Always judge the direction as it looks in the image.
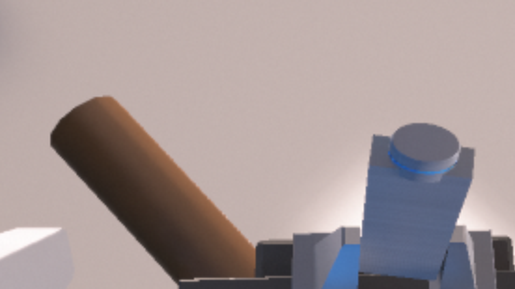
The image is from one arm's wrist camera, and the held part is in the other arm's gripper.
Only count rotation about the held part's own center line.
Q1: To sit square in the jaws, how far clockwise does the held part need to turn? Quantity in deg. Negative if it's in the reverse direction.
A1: -8
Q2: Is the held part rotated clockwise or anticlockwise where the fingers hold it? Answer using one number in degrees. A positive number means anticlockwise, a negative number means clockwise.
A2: -8
